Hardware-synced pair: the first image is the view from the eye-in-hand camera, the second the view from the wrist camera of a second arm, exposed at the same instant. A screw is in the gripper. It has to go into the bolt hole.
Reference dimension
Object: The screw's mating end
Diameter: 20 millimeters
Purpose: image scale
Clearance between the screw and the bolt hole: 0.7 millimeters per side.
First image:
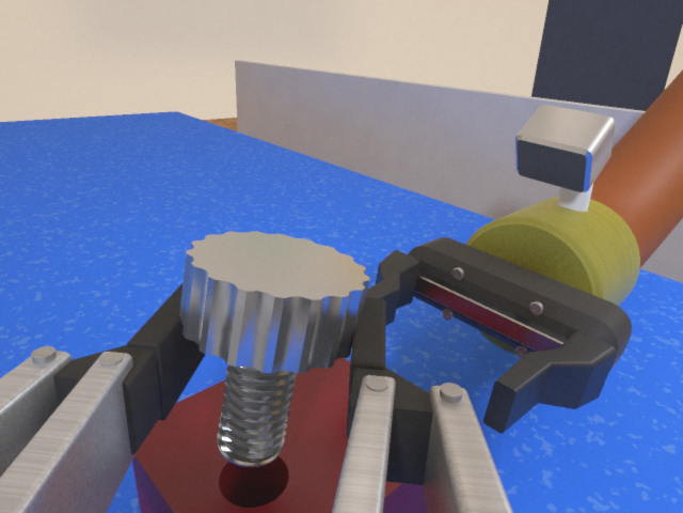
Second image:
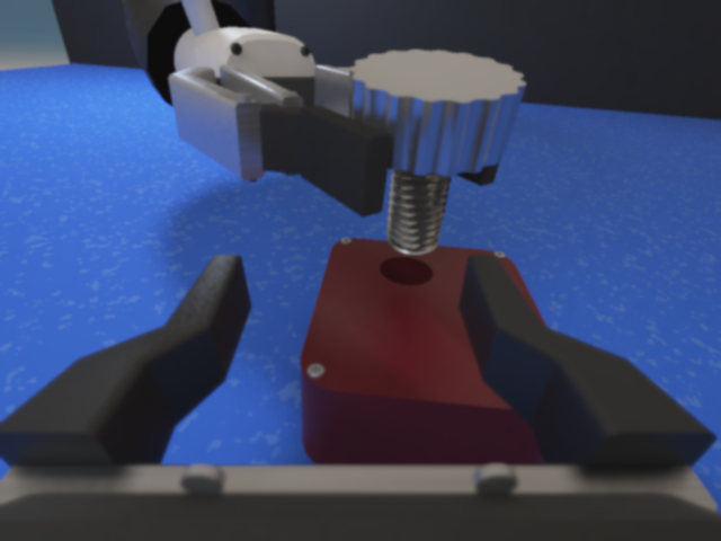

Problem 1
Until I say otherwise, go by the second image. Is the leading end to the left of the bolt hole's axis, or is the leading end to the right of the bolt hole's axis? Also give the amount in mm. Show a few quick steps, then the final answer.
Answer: Leading end at [412, 240], bolt hole at [406, 270]
Gap along the axis ≈ 13.0 mm
Pushed straight in, it lands at [407, 269]
Its miss has a component of 1.4 px to the right
Scale that way ≈ 2.54 px/mm
Offset = 1.4 / 2.54 = 0.6 mm
Answer: 0.6 mm right
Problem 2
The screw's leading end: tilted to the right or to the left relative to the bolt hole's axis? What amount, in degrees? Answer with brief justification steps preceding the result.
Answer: Leading end at [412, 240]
50 mm back along its center line: [431, 104]
If it were straight, that would be at [433, 97]
The difference has a component of 1.3 px to the left
At about 3.35 px/mm, that's 1.3 / 3.35 = 0.4 mm
Its tail end leans asin(0.4 / 50) = 0° that way
Answer: 0°
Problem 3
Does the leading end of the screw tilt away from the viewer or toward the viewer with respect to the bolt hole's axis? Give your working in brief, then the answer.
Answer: If it were straight, the screw would be seen about 63° from end-on
It's seen about 53° from end-on
Its tail end leans 63 - 53 = 10° toward the viewer, so its leading end points away from the viewer
Answer: away
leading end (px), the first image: [249, 444]
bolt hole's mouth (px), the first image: [254, 477]
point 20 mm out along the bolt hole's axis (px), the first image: [252, 426]
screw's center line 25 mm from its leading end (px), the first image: [262, 371]
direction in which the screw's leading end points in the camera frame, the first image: [-0.19, 0.94, 0.28]
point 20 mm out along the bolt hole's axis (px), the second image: [413, 224]
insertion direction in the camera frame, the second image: [-0.06, 0.85, 0.53]
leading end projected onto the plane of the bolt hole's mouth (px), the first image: [251, 477]
